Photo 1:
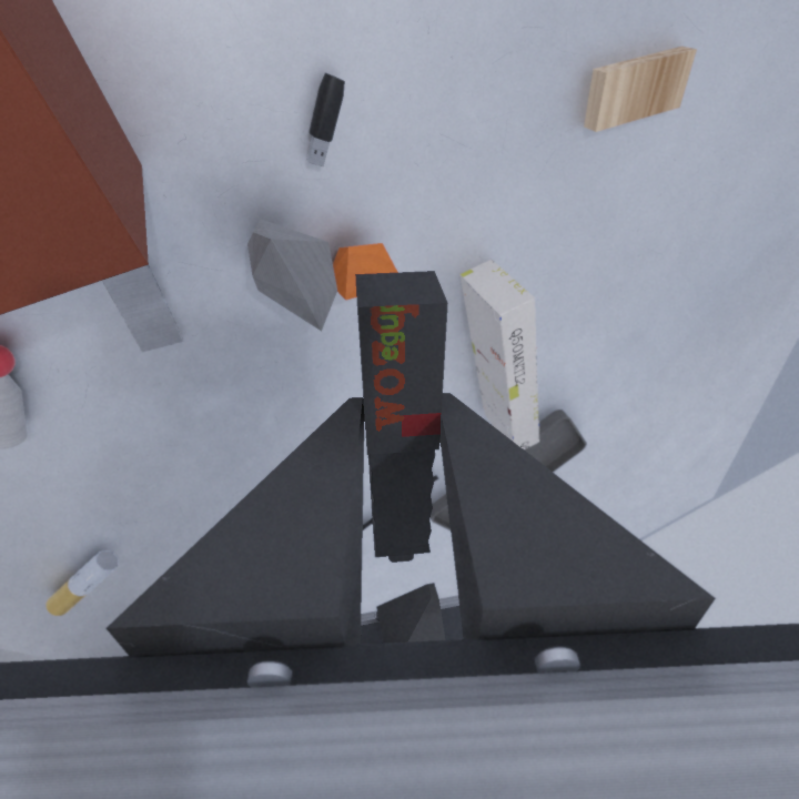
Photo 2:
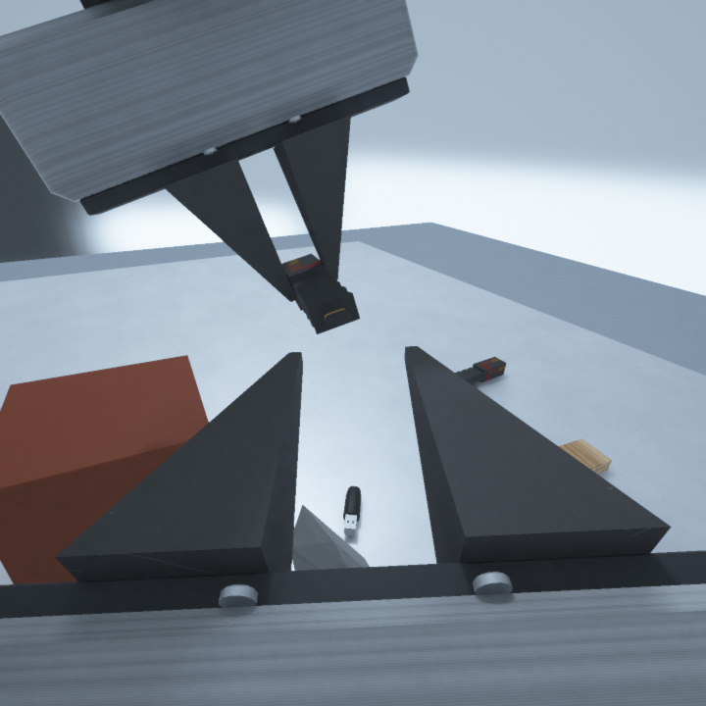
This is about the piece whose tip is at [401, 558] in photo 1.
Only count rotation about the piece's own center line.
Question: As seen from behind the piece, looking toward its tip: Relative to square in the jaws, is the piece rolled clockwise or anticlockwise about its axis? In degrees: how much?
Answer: anticlockwise, 4°
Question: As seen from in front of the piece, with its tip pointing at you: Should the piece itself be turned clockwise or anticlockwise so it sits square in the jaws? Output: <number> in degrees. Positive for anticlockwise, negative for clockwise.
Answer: +4
